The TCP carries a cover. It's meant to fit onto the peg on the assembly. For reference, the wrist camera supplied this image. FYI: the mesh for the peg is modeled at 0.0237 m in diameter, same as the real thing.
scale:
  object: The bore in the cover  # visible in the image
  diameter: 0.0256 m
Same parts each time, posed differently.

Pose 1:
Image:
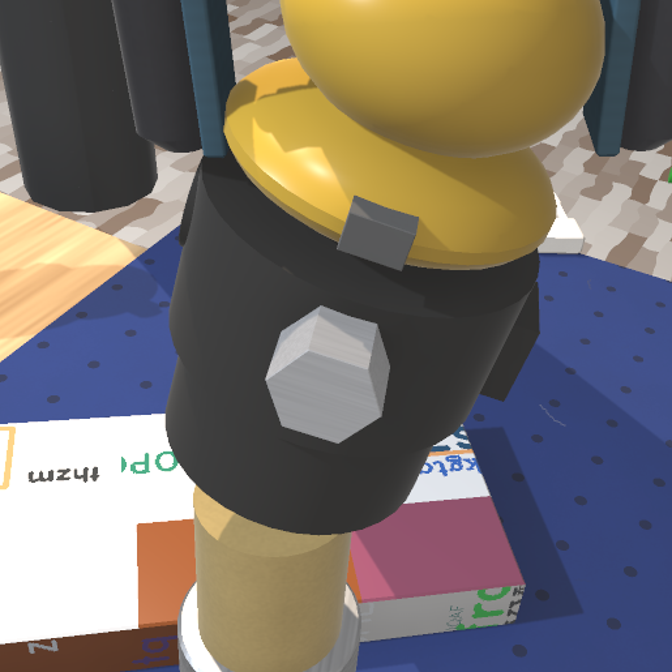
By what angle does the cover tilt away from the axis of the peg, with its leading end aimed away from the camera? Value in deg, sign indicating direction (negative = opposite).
1.1
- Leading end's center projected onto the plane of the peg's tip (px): [291, 511]

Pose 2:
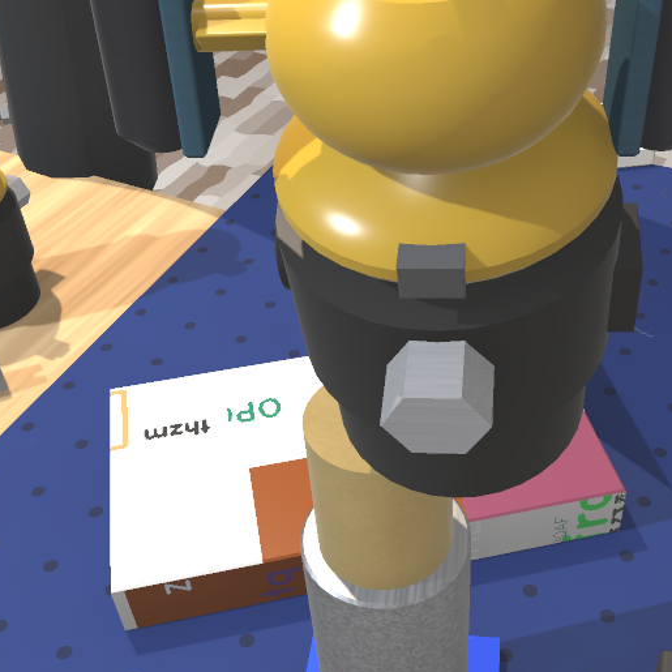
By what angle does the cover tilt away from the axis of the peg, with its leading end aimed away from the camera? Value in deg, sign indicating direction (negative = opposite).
9.6
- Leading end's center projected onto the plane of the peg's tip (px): [460, 446]
